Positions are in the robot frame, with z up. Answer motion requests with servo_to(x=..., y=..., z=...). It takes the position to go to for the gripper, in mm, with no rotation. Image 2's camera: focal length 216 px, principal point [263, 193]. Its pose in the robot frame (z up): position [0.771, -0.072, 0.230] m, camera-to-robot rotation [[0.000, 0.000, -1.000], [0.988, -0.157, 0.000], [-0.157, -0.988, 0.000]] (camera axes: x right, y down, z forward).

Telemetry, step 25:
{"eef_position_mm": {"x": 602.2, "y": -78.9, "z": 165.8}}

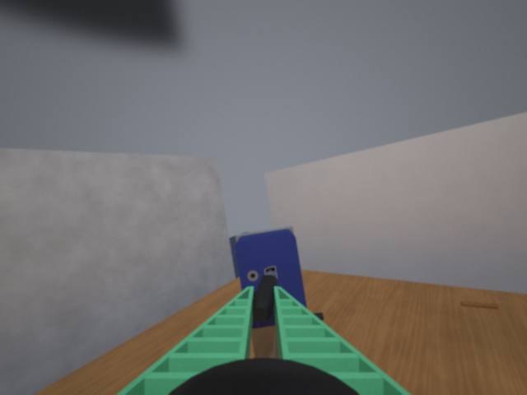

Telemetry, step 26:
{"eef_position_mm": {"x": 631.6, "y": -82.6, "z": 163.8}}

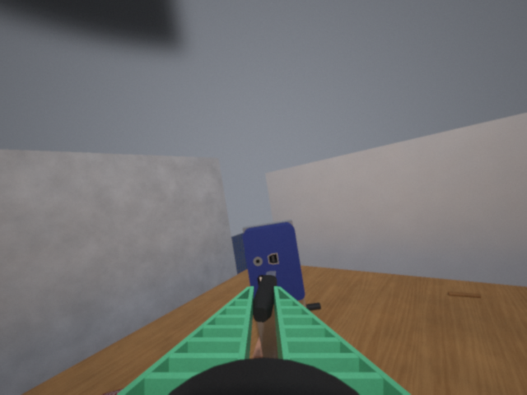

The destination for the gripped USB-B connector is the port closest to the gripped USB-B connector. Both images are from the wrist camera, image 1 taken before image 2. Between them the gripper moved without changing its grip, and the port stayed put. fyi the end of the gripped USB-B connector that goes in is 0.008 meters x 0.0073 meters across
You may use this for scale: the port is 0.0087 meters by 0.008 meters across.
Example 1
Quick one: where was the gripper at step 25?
{"x": 602.2, "y": -78.9, "z": 165.8}
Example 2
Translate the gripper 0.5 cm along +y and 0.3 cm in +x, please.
servo_to(x=634.6, y=-77.6, z=163.8)
